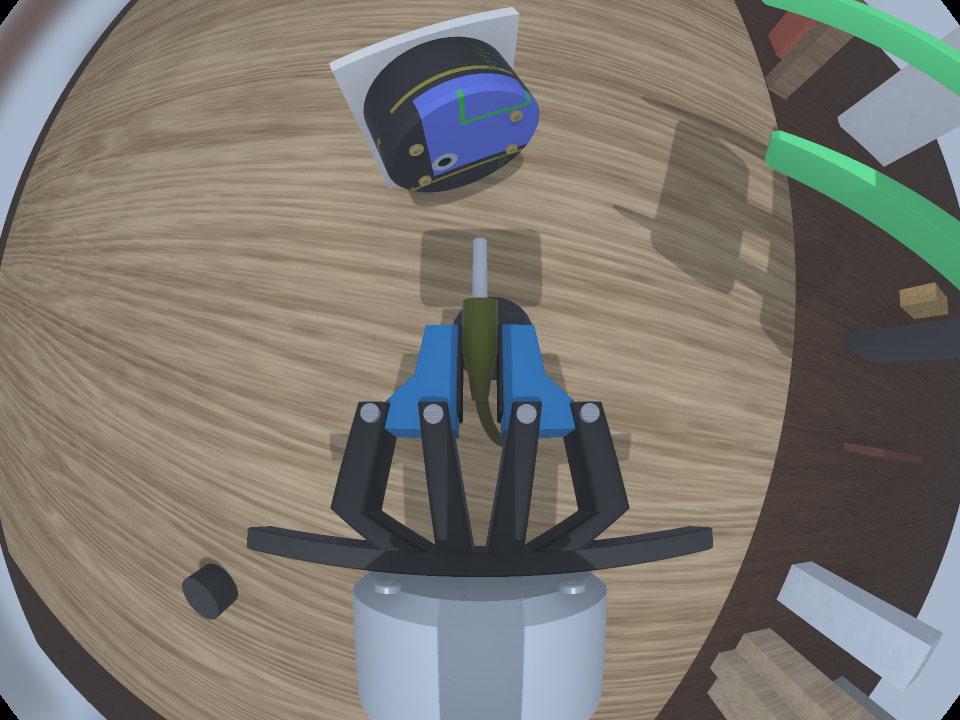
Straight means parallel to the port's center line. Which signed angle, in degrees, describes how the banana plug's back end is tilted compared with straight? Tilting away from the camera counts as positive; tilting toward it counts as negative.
-4°
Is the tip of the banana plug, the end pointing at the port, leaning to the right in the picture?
Yes
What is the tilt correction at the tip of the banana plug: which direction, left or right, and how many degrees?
Left, 24°
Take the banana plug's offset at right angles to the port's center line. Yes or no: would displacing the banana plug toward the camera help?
No
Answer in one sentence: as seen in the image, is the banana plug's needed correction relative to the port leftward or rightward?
Its needed correction is rightward.
